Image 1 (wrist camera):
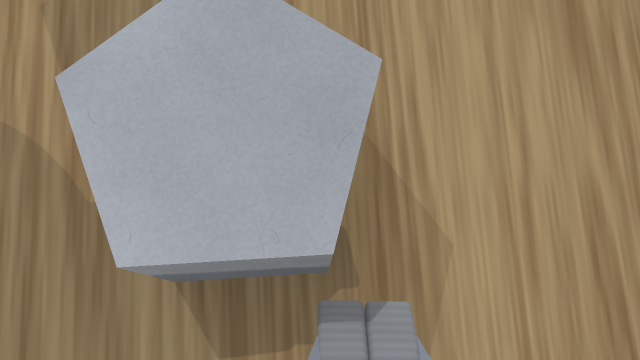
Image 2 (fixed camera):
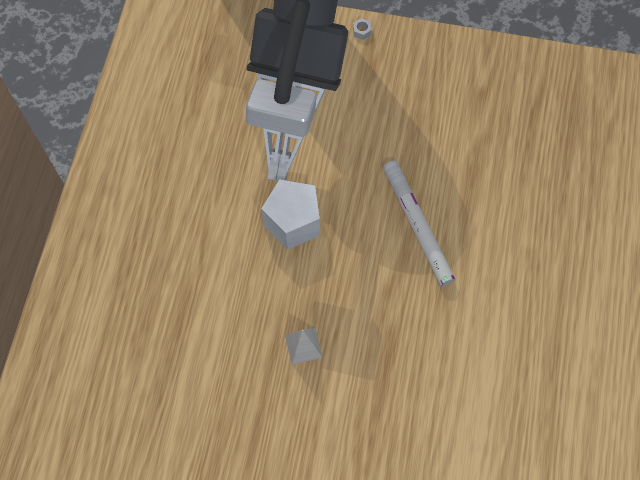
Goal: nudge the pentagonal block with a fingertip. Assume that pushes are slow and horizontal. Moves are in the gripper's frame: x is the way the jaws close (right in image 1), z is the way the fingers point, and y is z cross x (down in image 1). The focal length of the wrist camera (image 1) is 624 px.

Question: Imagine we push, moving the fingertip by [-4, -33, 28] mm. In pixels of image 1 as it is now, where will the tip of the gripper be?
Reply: [344, 116]

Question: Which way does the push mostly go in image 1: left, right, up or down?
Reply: up

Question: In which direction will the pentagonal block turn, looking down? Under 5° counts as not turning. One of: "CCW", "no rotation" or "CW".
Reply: CCW
